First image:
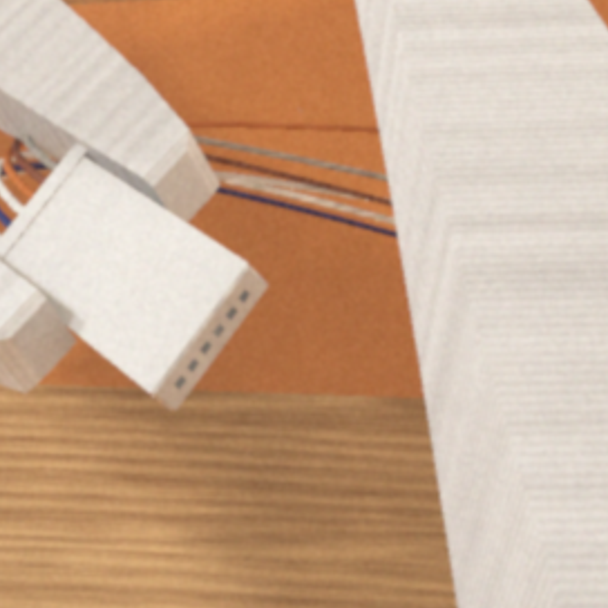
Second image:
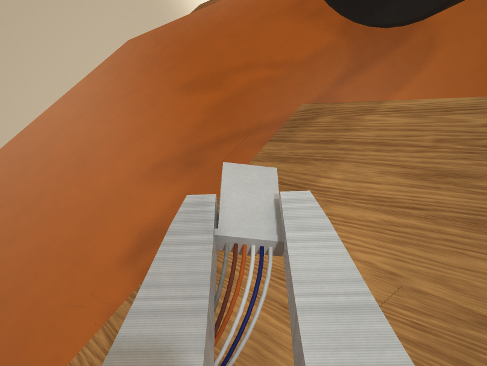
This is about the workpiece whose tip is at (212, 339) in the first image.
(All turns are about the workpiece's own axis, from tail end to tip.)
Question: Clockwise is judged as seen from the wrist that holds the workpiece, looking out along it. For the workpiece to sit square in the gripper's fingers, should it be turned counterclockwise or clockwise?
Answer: Counterclockwise
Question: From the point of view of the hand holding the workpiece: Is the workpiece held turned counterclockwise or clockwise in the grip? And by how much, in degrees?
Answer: Clockwise, 10°
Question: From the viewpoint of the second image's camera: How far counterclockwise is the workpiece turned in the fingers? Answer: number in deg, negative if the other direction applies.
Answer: -10
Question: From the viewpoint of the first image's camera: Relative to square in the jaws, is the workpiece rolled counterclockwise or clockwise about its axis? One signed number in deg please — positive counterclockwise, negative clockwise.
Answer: 10
